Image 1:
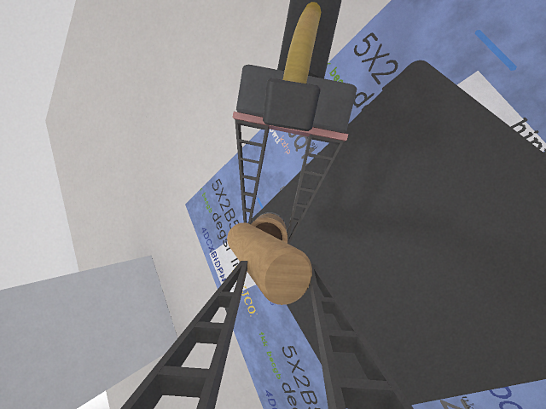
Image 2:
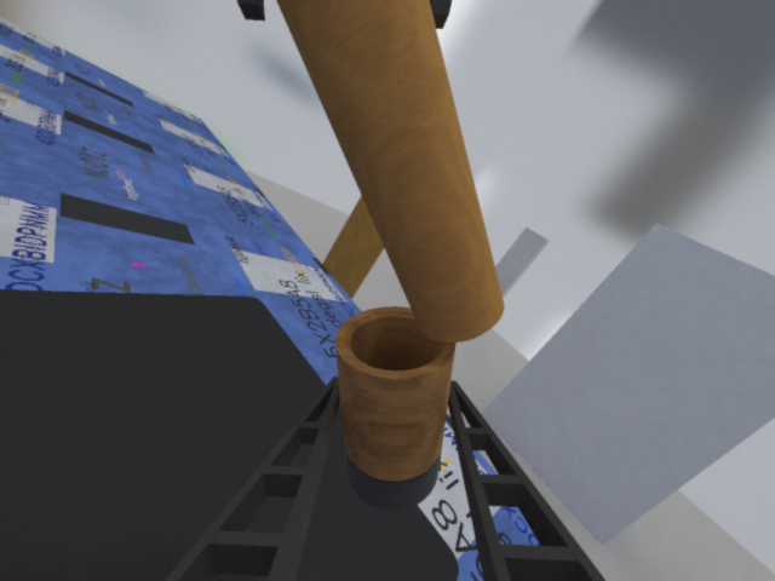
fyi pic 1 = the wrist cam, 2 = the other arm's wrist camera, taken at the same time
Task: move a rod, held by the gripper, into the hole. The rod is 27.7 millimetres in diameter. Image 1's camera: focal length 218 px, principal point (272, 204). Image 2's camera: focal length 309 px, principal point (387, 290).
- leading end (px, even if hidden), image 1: (242, 237)
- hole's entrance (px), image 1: (266, 238)
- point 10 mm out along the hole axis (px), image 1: (265, 241)
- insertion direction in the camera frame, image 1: [0.04, -0.04, 1.00]
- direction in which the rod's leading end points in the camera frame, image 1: [-0.35, -0.05, 0.94]
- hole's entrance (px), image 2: (395, 336)
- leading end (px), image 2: (460, 316)
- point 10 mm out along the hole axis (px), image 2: (395, 310)
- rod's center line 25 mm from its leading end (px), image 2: (438, 250)
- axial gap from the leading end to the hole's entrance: 7.1 mm
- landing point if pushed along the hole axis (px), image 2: (458, 334)
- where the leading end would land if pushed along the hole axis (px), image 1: (243, 236)

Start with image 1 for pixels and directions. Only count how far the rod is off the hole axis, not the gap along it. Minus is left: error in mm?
-21.1 mm

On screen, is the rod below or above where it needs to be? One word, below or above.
above

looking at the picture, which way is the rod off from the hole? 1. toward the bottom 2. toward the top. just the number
2

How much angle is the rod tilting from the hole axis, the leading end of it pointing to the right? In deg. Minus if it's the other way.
-22.6

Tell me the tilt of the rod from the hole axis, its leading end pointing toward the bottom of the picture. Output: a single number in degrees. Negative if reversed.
-0.3

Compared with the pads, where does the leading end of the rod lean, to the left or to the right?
left
